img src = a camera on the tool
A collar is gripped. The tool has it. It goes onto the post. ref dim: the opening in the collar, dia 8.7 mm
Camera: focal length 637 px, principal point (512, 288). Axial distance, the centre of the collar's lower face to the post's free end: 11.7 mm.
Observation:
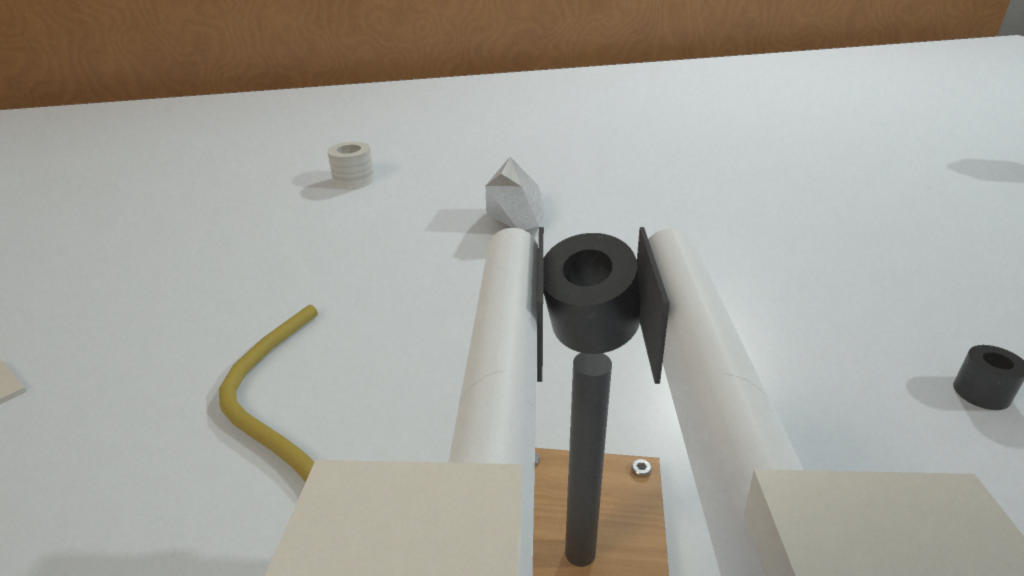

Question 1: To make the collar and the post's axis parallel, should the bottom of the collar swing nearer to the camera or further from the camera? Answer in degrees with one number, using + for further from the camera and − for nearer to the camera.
-17
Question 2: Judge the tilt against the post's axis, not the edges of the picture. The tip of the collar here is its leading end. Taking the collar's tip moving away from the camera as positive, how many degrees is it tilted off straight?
17°
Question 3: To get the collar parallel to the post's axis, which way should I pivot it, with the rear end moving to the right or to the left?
Right
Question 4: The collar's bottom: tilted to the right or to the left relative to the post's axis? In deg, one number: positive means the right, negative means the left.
+8
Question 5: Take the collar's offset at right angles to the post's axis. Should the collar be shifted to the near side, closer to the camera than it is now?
No
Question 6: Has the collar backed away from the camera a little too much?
No
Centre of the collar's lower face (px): (595, 318)
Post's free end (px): (592, 362)
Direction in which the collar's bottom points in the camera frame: [0.20, 0.64, 0.74]
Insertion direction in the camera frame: [0.02, 0.83, 0.55]
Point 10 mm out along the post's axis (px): (595, 322)
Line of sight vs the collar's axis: 38 degrees
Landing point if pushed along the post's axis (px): (592, 365)
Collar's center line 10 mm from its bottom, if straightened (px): (598, 273)
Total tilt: 18 degrees
